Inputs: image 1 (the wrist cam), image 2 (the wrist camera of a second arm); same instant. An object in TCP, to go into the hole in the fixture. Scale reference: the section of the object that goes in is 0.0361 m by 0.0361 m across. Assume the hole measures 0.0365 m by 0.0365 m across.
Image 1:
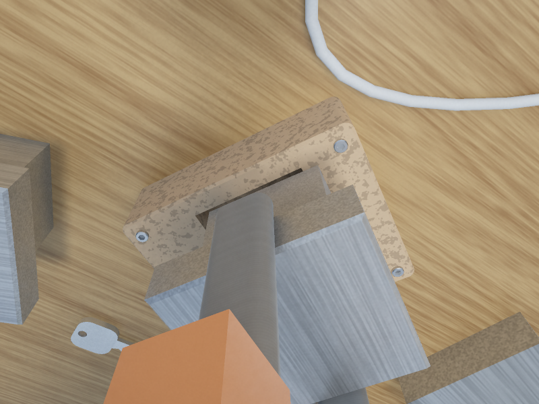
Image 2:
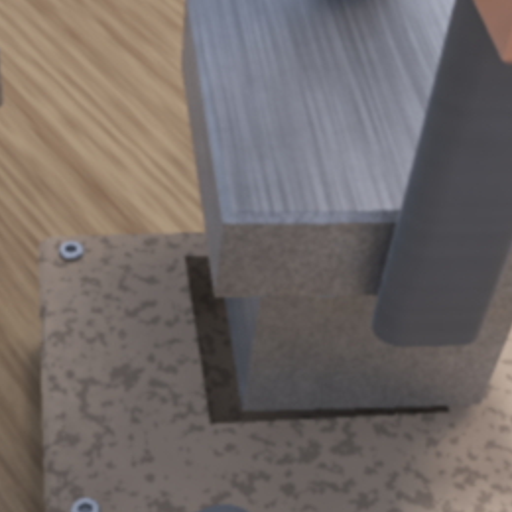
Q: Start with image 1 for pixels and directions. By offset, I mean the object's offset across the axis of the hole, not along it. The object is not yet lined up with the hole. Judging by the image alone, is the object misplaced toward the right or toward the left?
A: Toward the right

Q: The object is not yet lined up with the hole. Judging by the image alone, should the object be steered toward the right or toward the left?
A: Toward the left

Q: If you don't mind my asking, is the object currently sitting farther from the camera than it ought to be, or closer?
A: closer

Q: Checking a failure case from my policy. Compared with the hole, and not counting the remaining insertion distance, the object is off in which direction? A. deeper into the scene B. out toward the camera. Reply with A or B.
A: B
